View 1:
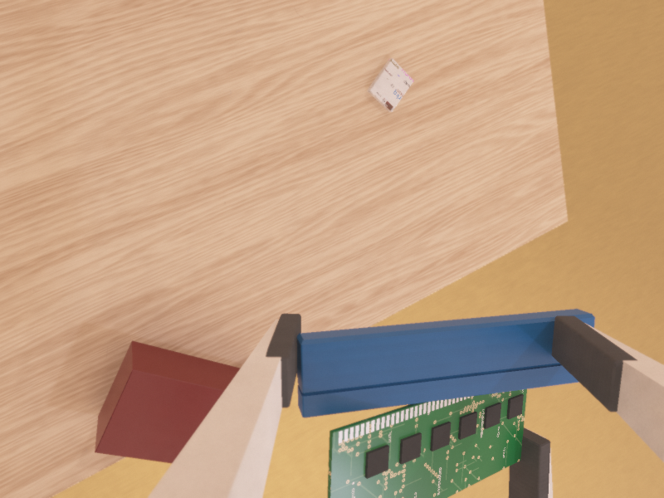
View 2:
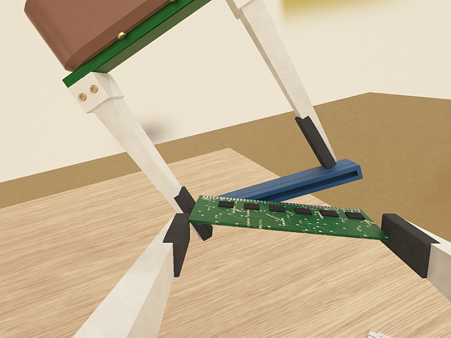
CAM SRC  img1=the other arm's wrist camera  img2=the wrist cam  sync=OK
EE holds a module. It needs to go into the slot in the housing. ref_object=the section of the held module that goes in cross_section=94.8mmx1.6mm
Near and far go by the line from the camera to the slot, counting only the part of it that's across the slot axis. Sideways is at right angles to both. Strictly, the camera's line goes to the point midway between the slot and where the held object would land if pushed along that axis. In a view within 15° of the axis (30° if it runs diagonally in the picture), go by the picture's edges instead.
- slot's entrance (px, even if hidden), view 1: (451, 392)
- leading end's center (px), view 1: (445, 393)
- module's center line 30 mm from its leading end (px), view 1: (440, 475)
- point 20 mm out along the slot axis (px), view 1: (450, 449)
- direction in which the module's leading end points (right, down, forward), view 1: [0.03, -0.99, -0.14]
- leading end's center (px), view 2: (279, 203)
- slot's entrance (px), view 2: (277, 195)
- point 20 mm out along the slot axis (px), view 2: (282, 206)
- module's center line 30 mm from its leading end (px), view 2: (285, 222)
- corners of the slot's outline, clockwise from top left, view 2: (200, 215), (355, 170), (356, 176), (202, 220)
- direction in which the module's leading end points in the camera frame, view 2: [0.06, -0.22, 0.97]
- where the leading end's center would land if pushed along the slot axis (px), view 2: (278, 202)
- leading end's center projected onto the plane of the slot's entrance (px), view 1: (445, 387)

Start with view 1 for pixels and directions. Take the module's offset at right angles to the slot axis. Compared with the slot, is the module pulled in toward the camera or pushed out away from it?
Pushed out

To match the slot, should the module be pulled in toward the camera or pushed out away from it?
Pulled in

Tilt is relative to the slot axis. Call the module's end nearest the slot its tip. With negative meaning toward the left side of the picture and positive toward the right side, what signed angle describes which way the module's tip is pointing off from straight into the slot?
+3°

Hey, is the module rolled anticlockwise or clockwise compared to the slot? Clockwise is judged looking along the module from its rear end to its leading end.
clockwise

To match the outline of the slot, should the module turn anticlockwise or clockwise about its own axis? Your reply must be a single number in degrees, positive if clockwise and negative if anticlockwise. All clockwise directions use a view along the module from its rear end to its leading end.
-21

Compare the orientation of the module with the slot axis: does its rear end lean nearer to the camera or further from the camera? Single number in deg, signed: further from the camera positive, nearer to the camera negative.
-1

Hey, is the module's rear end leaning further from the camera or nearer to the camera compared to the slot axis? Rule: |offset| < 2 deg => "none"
none

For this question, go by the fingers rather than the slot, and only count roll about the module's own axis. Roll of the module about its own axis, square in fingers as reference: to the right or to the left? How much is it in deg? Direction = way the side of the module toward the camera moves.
right, 4 deg
